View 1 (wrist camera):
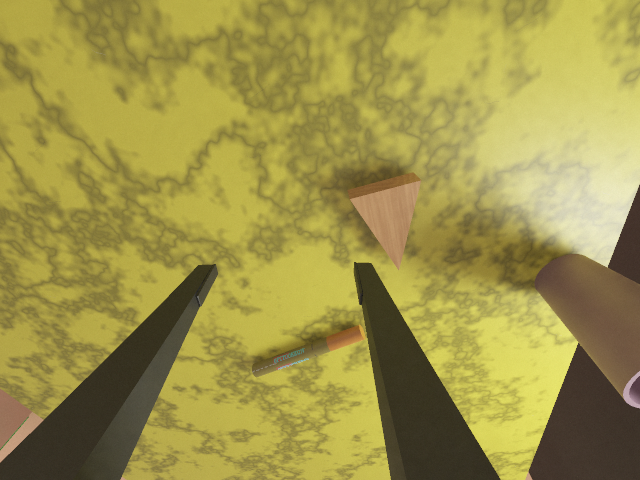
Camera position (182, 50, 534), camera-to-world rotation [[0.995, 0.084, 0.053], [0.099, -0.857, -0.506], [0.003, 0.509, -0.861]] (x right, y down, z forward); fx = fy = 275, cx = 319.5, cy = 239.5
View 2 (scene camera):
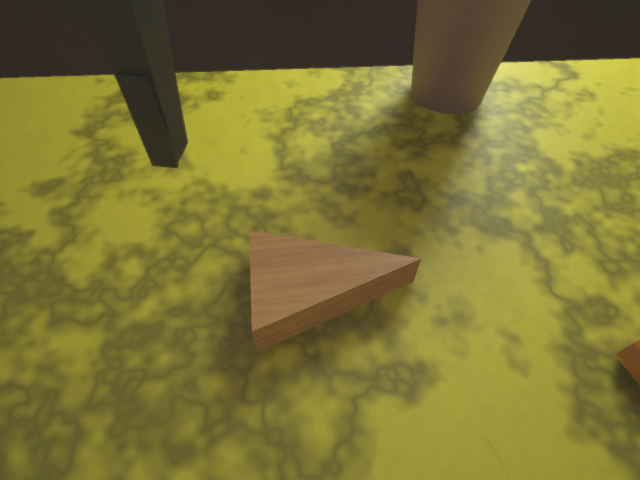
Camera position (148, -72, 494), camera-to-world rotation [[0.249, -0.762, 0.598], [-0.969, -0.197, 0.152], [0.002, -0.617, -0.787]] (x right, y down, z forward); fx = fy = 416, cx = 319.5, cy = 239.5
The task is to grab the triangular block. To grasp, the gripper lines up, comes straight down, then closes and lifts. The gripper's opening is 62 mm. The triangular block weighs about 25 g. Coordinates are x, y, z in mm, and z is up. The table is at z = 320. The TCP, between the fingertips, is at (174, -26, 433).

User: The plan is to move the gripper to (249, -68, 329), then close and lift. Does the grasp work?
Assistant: Yes

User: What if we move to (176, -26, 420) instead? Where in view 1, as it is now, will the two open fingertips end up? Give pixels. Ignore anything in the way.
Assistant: (229, 252) and (354, 251)

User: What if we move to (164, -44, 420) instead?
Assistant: (208, 279) and (325, 278)
